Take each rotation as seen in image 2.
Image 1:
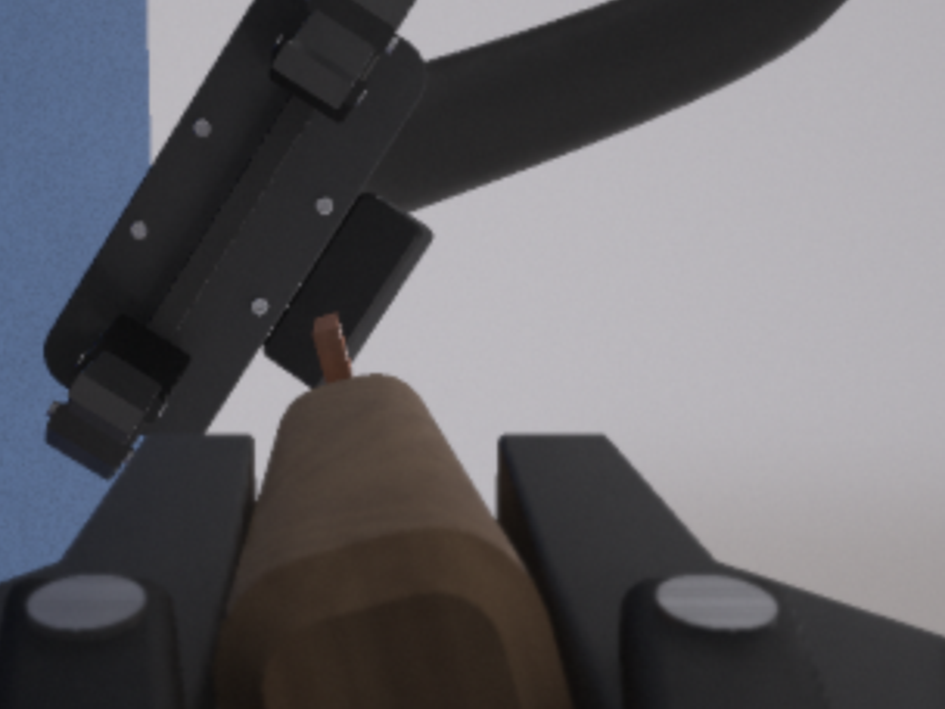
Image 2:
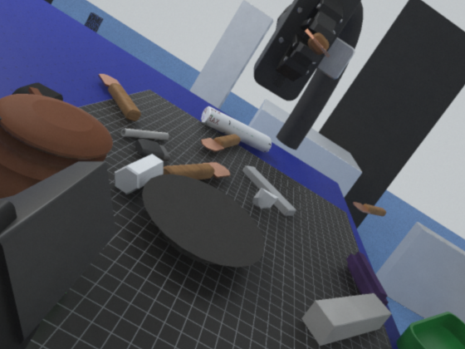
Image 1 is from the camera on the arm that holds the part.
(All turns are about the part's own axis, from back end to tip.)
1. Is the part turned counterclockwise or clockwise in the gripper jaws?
clockwise
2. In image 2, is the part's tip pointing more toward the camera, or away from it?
toward
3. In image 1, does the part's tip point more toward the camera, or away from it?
away
